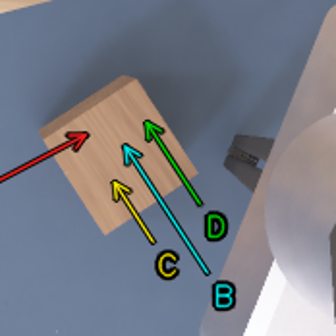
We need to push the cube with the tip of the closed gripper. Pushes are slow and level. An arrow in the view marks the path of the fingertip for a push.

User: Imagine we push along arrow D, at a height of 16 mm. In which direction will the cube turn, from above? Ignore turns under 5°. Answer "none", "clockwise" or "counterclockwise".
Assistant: counterclockwise
